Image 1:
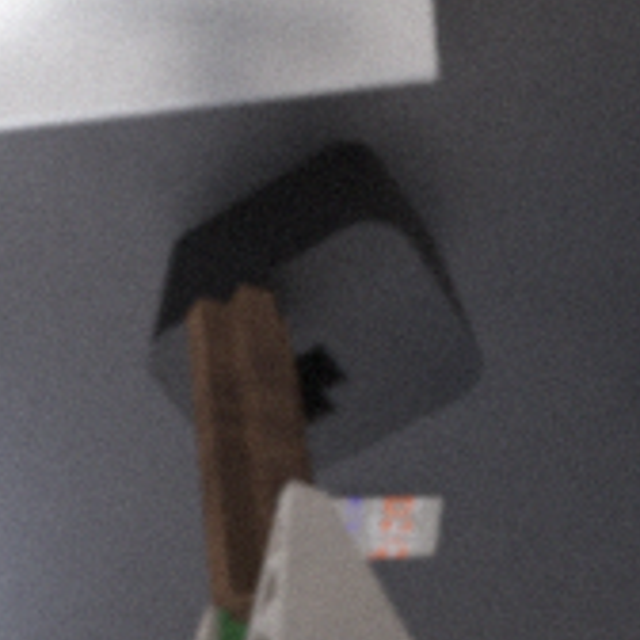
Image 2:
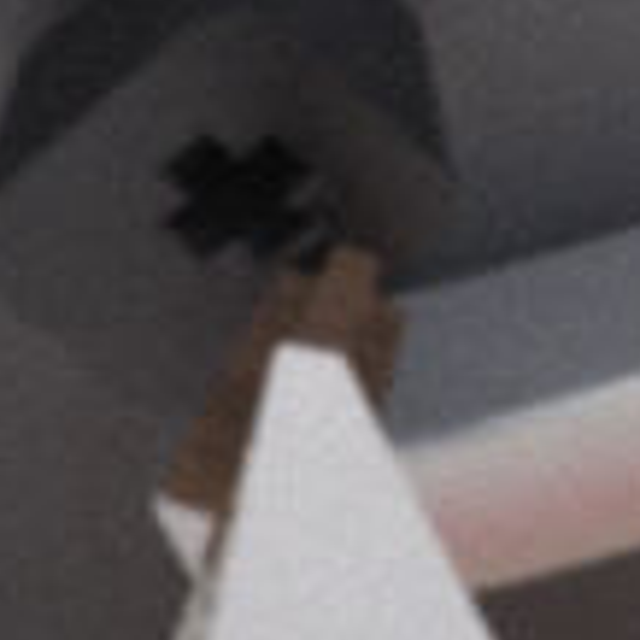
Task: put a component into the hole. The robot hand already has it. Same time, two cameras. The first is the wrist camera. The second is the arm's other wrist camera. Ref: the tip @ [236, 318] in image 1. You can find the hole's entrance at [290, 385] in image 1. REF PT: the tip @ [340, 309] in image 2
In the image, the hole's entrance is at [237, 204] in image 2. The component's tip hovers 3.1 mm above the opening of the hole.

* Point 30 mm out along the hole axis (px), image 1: [294, 490]
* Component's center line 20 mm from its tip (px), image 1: [249, 413]
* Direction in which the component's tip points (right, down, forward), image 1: [-0.12, -0.60, 0.79]
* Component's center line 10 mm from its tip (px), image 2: [328, 337]
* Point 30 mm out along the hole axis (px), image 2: [231, 365]
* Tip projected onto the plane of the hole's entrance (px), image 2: [339, 294]
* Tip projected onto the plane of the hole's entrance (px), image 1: [237, 310]

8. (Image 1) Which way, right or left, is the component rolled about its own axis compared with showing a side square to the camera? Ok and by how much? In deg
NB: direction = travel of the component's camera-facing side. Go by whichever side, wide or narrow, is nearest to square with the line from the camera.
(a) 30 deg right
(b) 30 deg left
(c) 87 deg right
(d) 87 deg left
a

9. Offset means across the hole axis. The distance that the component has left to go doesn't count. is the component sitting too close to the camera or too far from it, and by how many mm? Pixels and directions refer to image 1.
too close to the camera, 16.2 mm

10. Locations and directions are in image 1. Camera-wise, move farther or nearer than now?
Farther

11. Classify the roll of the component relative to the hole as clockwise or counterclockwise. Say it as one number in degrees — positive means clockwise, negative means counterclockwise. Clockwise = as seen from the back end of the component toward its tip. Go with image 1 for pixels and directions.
-31

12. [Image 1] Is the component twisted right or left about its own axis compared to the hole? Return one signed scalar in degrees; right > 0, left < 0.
-31

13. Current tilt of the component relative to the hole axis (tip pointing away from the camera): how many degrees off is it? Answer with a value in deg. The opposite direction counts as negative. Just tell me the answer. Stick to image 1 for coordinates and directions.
-21

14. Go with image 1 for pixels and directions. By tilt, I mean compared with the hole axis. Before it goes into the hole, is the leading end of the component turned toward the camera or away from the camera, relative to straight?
toward

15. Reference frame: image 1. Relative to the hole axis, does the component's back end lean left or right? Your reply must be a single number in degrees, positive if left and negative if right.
-7

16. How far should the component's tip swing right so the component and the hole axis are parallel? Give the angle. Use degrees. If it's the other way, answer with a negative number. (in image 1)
7
